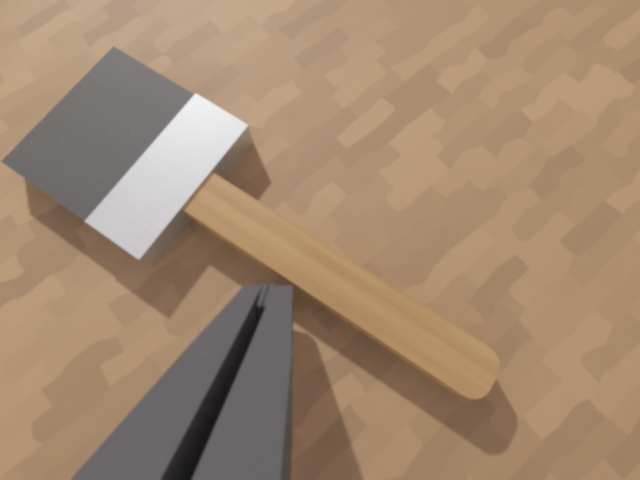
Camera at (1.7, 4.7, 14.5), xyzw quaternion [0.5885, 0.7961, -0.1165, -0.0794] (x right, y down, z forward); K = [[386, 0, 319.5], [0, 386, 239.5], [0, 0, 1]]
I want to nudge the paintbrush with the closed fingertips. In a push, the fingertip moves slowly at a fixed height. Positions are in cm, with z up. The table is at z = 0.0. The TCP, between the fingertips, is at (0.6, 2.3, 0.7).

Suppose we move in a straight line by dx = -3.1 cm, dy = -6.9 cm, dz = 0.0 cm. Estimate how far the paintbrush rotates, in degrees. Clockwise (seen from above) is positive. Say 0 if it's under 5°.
8
